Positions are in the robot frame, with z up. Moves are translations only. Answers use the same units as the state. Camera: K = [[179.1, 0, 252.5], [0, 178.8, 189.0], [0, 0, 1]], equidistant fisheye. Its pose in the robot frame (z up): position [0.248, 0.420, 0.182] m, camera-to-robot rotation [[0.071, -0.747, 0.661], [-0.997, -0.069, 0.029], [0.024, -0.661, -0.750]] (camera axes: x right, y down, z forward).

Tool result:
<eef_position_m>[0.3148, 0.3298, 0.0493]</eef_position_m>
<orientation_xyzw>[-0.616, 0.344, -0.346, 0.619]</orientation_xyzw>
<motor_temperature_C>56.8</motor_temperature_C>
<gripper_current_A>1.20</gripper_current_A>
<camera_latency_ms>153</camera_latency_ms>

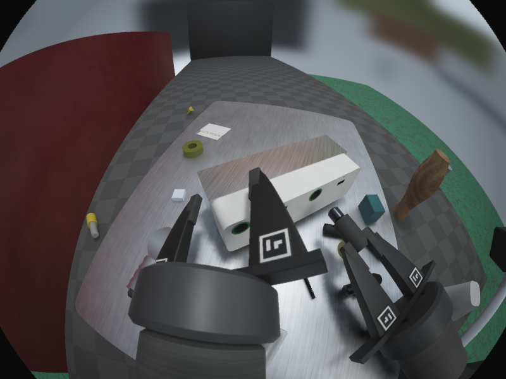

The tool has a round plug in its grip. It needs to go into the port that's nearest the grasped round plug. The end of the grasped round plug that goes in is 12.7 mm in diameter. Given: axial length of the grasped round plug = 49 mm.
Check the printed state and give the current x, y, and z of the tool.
[0.3148, 0.3298, 0.0493]
